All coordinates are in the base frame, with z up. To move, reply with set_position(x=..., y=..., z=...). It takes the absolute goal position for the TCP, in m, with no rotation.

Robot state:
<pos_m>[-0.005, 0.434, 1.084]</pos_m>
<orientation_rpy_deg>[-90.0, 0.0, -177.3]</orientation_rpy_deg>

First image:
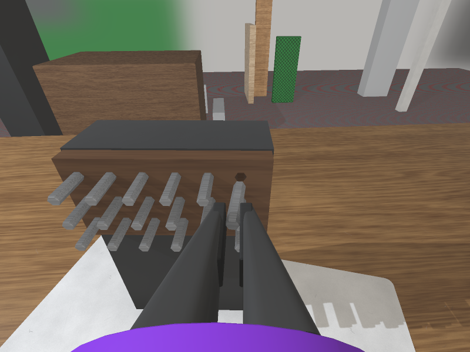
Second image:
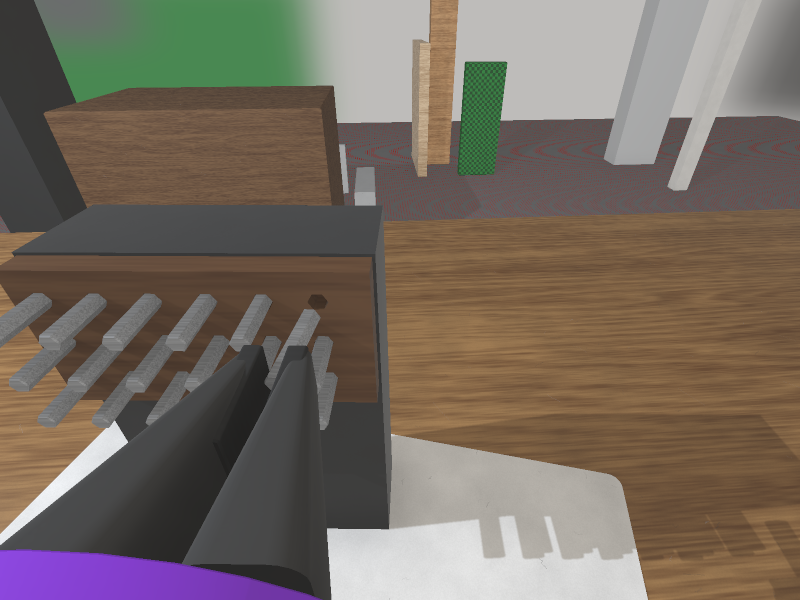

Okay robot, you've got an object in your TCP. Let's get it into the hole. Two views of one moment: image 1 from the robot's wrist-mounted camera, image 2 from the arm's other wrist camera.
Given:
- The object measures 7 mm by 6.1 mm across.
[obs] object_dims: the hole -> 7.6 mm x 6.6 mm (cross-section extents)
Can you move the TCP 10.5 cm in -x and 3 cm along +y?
set_position(x=-0.110, y=0.464, z=1.084)
